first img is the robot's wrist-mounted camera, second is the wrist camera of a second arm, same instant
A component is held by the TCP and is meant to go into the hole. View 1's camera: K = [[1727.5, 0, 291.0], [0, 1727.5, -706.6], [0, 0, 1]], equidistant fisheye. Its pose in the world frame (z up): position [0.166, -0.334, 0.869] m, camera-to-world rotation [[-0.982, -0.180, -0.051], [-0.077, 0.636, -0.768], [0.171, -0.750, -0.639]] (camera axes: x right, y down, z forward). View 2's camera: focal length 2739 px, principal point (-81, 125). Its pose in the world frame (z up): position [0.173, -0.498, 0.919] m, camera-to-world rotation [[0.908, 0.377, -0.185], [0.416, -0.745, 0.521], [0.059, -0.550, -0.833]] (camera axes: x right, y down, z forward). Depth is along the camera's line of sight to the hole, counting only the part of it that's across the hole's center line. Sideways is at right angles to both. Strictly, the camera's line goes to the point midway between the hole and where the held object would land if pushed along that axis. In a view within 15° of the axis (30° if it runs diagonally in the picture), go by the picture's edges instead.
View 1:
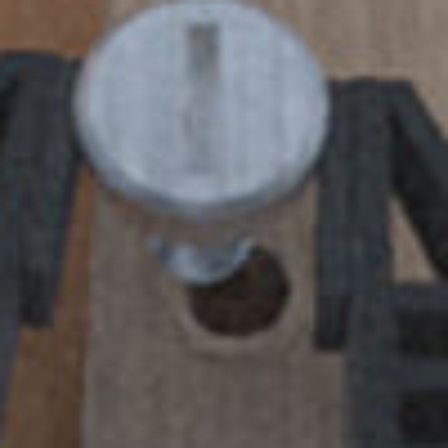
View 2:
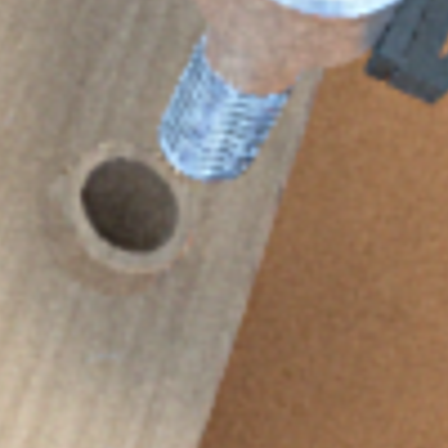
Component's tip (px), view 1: (199, 235)
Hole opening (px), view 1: (237, 289)
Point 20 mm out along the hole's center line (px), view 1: (198, 214)
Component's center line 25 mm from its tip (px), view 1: (201, 123)
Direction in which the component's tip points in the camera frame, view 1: [-0.05, 0.74, 0.67]
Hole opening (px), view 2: (130, 205)
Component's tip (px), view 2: (206, 142)
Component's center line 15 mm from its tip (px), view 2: (260, 36)
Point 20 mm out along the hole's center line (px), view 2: (231, 96)
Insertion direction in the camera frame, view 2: [-0.32, 0.44, 0.84]
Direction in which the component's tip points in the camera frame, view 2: [-0.18, 0.53, 0.83]
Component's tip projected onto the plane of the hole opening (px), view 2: (138, 214)
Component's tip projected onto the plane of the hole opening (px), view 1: (226, 284)

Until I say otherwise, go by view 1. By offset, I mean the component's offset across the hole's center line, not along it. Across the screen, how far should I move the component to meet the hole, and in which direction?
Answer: 0.6 mm to the right

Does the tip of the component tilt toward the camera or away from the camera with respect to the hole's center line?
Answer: Away

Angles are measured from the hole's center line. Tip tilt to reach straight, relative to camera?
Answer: 5.5° toward the camera.

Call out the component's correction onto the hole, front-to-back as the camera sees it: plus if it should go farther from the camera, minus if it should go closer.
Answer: -0.8 mm

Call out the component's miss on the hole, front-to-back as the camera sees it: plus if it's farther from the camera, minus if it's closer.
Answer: +0.8 mm

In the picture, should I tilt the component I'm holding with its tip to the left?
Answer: No

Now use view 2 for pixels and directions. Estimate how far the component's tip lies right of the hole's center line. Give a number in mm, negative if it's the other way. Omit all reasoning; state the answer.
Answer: 1.0

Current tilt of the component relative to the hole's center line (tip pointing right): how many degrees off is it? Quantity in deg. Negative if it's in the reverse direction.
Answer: 9.3
